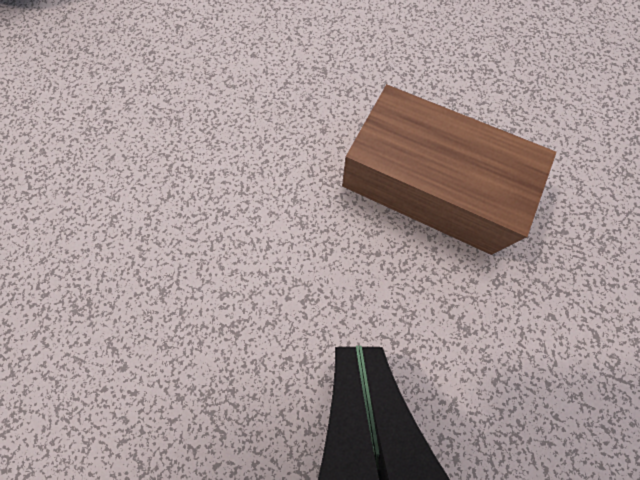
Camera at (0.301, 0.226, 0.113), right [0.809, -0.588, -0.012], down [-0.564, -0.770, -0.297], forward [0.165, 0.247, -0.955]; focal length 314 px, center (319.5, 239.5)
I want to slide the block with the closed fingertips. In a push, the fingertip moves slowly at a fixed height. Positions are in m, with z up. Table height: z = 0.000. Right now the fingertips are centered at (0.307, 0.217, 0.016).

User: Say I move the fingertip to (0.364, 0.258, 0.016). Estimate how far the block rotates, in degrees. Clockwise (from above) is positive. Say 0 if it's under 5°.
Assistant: 23
